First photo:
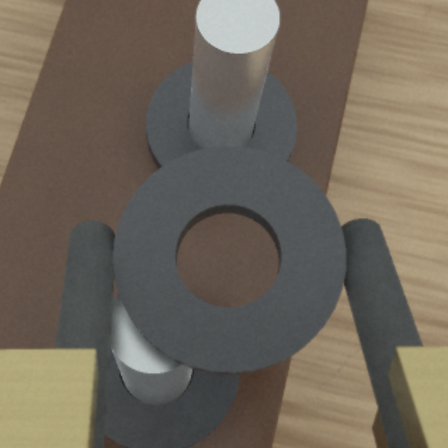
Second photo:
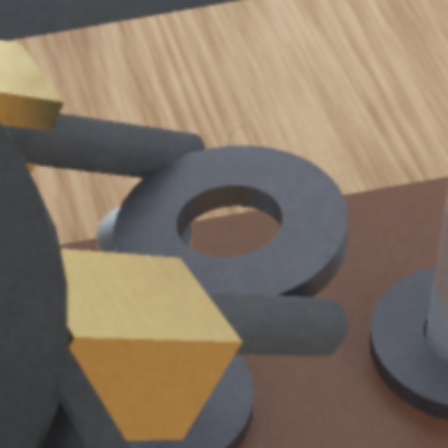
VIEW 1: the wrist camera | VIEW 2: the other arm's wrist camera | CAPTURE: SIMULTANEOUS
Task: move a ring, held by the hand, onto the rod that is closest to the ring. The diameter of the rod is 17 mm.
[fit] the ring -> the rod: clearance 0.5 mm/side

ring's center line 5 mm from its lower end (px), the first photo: (228, 255)
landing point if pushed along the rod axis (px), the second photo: (231, 258)
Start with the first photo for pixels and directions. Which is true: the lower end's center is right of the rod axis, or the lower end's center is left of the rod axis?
right
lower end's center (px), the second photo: (231, 241)
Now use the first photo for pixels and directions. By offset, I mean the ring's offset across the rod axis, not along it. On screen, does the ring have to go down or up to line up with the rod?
Down
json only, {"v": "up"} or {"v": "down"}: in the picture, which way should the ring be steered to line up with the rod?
{"v": "down"}
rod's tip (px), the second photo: (144, 233)
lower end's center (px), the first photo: (227, 262)
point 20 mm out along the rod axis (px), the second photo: (137, 148)
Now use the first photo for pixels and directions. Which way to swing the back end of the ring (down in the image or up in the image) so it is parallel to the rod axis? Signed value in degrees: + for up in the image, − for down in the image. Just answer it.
4
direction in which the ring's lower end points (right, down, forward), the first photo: [0.08, 0.23, 0.97]
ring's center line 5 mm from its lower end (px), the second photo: (229, 220)
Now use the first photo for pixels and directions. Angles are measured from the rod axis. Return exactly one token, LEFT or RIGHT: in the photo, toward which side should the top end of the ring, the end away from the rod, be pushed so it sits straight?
RIGHT
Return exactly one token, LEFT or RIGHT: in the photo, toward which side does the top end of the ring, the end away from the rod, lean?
LEFT
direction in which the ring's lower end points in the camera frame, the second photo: [0.15, 0.70, 0.69]
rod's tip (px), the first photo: (153, 325)
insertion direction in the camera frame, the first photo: [0.02, 0.29, 0.96]
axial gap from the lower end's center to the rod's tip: 4.1 mm
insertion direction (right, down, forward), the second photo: [0.07, 0.69, 0.72]
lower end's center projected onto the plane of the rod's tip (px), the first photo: (225, 268)
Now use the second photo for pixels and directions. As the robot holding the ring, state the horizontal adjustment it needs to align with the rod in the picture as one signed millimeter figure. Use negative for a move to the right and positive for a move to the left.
+15.3 mm
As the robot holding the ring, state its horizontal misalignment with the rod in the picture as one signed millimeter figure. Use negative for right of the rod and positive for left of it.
-15.3 mm
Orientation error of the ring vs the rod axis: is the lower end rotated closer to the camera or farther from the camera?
closer
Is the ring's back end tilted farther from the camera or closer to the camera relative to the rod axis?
farther
